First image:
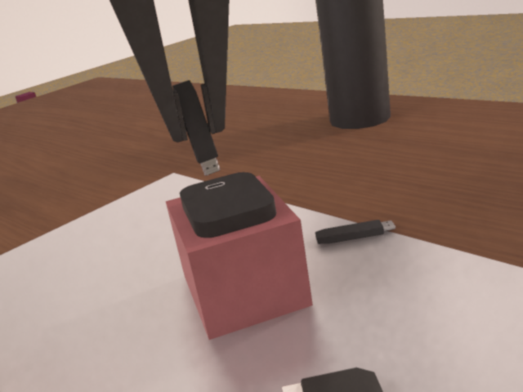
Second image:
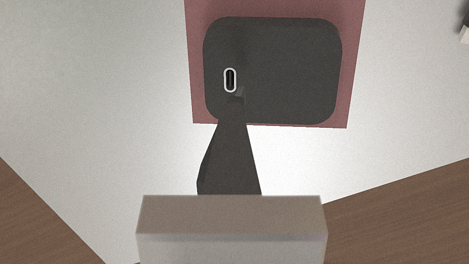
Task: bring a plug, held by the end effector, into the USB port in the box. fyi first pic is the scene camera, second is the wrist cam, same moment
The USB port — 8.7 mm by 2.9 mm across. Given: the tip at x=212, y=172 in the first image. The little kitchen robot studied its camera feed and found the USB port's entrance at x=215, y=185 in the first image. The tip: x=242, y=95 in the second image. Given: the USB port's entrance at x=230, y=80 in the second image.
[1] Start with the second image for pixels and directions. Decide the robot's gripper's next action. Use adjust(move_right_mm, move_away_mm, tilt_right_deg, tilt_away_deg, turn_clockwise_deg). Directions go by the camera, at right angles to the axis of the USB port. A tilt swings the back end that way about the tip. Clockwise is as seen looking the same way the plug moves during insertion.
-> adjust(-5.0, -0.1, 9, -7, -1)
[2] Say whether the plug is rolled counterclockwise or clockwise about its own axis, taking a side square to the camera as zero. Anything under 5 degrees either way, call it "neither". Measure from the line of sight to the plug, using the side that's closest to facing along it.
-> Counterclockwise
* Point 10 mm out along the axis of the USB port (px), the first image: x=211, y=167
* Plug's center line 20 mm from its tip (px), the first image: x=199, y=134
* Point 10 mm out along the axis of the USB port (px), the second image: x=227, y=94
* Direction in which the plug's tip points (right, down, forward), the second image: [0.24, -0.65, 0.72]
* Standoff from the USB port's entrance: 0.009 m
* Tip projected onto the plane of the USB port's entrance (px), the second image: x=243, y=82
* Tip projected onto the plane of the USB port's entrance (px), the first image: x=216, y=189
